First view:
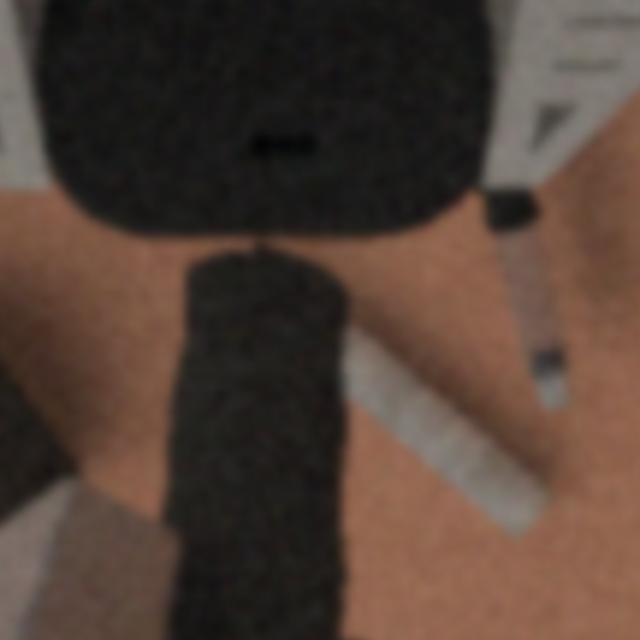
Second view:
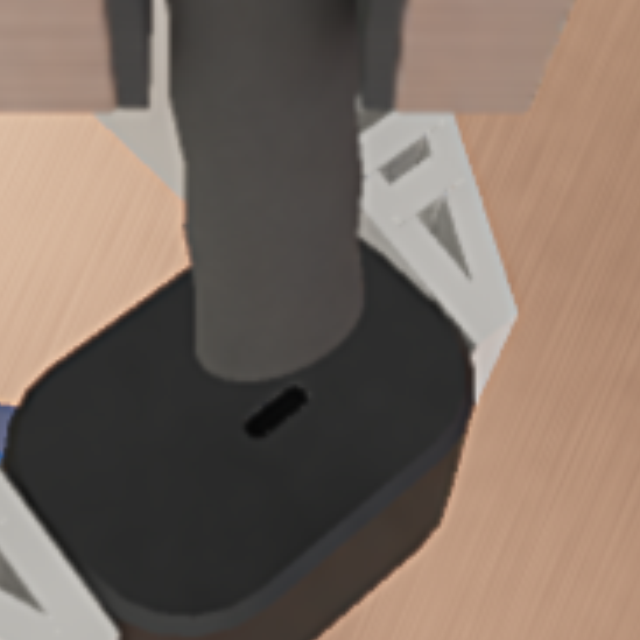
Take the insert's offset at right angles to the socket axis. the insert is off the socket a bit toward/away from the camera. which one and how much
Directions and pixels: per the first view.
away, 1.1 mm
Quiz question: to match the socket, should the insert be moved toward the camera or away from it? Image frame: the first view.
Toward it
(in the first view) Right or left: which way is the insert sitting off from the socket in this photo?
left
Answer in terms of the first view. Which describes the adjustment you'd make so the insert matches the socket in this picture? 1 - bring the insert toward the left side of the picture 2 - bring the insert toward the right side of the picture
2
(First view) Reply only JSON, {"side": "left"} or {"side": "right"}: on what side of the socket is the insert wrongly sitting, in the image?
{"side": "left"}
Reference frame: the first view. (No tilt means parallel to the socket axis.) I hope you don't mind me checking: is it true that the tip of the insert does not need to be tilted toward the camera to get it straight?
No
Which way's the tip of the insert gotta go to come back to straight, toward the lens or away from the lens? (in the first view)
Toward
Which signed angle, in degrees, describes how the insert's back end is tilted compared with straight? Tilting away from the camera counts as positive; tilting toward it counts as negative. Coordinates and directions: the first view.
-5°
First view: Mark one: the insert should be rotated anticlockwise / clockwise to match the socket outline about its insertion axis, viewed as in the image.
anticlockwise
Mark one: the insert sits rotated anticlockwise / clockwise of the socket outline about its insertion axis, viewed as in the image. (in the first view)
clockwise
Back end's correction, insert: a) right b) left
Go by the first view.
a
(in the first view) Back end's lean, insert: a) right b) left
b
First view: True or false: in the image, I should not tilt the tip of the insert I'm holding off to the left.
False
